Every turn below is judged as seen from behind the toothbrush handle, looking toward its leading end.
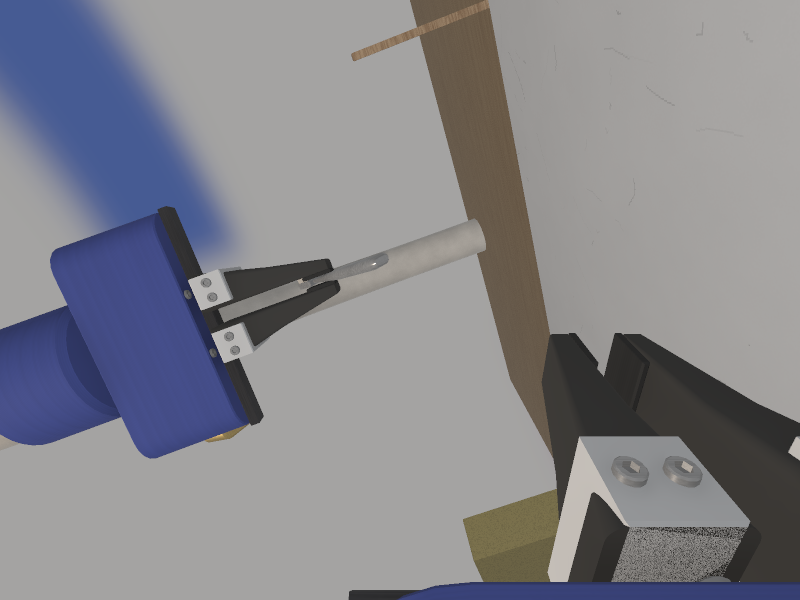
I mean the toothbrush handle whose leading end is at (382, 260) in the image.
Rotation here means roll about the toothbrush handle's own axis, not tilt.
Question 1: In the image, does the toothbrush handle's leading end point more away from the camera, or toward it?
toward

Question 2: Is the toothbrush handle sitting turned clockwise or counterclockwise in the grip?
clockwise
